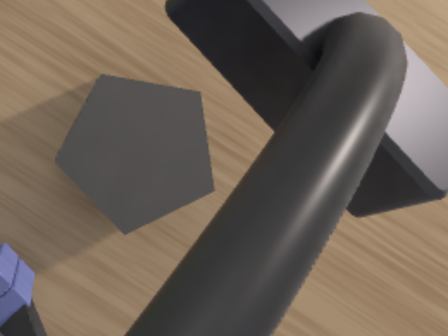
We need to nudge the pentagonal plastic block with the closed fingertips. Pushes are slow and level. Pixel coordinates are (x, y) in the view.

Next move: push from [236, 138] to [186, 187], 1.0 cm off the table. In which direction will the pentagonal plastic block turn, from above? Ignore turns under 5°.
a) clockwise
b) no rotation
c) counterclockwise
a
